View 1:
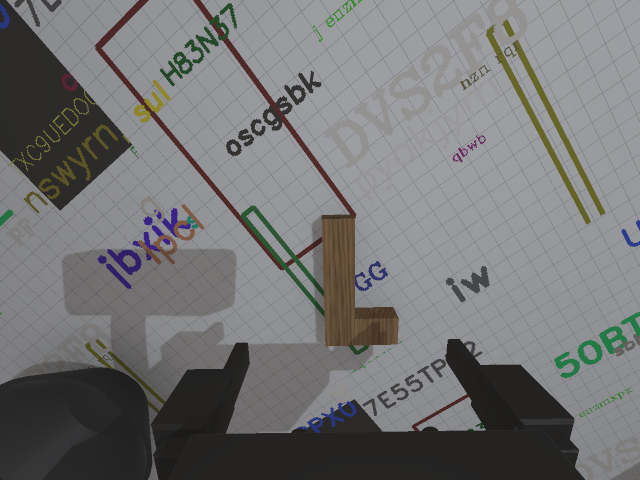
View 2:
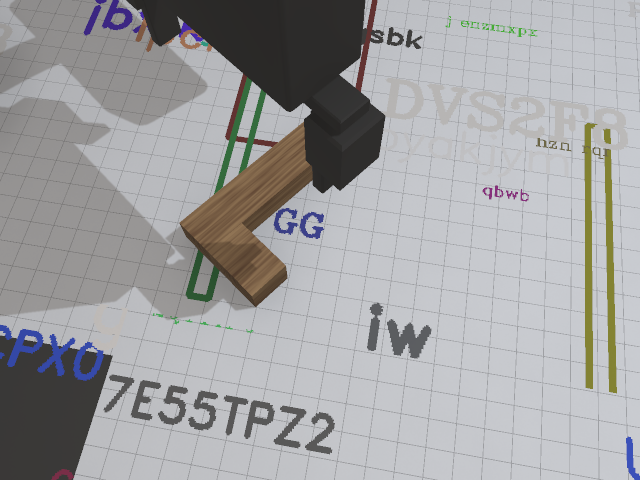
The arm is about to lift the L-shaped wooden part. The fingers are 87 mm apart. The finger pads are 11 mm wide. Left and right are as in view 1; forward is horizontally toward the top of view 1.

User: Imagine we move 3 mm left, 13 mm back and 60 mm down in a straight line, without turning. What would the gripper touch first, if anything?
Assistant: Nothing
